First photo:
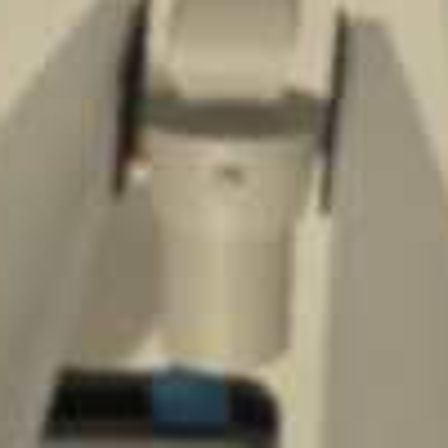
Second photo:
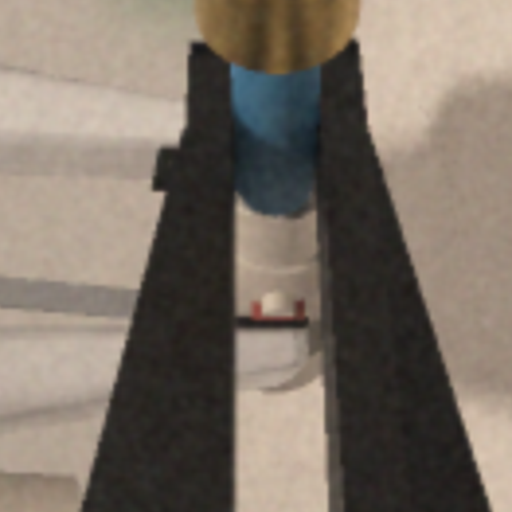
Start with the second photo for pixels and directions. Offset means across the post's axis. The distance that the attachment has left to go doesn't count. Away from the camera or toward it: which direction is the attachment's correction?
Toward the camera.

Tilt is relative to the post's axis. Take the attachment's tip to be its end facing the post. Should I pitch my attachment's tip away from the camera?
Yes.
